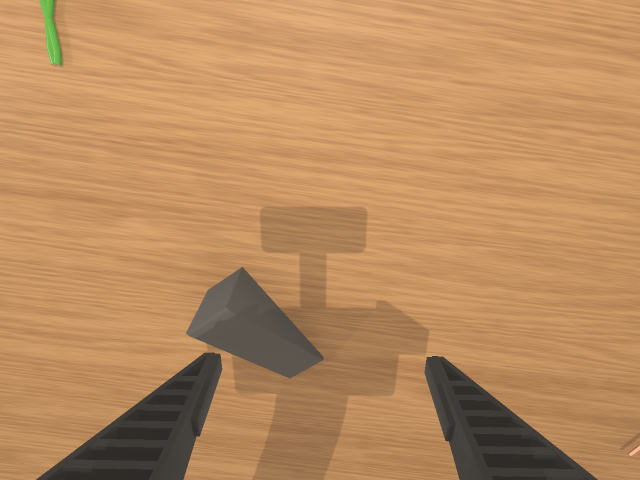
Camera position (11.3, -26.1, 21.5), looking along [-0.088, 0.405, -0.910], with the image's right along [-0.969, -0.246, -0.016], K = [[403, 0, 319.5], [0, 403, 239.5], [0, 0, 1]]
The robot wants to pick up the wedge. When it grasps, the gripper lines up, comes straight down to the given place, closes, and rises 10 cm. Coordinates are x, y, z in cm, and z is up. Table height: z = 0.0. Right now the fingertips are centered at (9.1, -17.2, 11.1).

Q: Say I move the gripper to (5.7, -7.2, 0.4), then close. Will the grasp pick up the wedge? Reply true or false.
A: false

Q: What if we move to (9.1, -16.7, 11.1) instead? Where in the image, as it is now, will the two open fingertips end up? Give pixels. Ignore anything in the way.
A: (219, 372) and (420, 375)

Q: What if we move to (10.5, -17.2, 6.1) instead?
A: (216, 276) and (369, 278)
